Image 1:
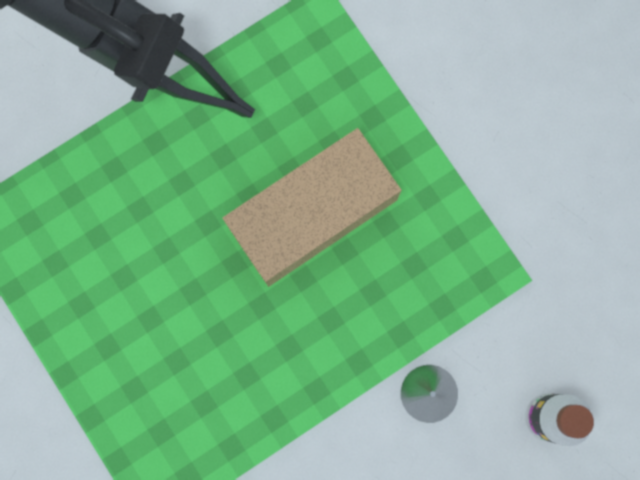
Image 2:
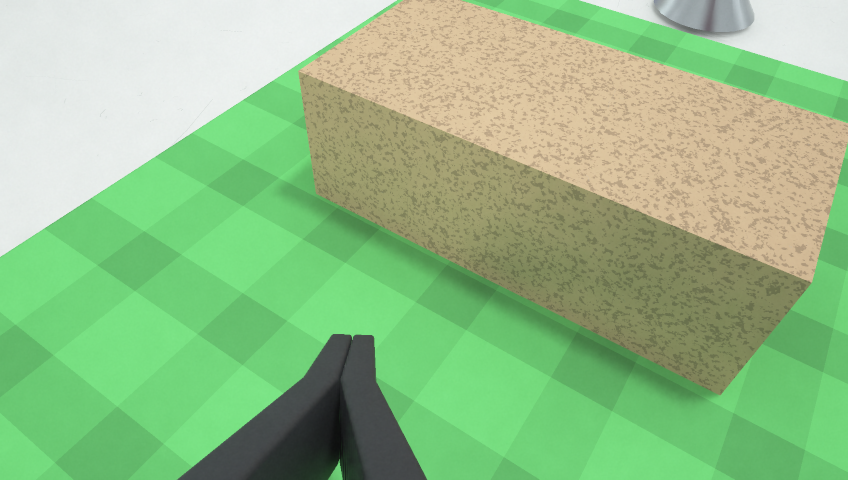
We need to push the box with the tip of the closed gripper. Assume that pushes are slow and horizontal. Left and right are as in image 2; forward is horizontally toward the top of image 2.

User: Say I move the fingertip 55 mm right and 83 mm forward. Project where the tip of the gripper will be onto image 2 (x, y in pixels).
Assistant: (554, 136)

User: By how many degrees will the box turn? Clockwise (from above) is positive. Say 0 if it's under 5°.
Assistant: 0
